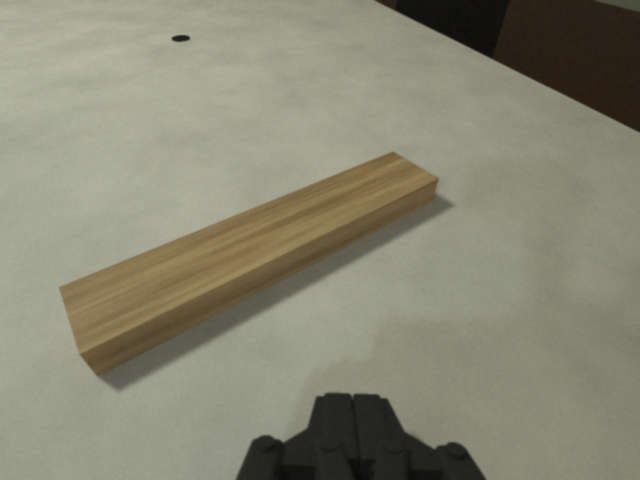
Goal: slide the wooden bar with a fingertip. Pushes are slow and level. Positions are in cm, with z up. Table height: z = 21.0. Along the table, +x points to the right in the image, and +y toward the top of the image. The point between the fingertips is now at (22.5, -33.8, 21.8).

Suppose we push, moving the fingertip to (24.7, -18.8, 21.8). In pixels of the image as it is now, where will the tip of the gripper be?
(372, 163)

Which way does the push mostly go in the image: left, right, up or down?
up

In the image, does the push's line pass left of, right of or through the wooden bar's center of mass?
Right of it

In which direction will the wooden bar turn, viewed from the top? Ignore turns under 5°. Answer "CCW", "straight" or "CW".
CCW
